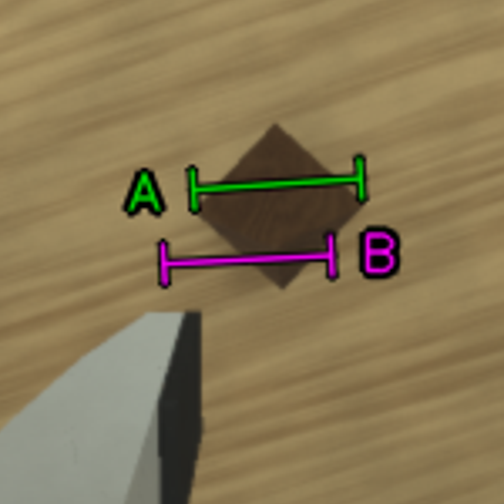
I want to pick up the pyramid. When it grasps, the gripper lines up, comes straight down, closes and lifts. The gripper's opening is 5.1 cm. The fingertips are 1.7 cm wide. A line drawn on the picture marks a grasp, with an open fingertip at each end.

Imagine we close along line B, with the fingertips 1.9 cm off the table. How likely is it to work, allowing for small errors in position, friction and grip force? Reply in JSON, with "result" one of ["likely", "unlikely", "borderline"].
{"result": "unlikely"}
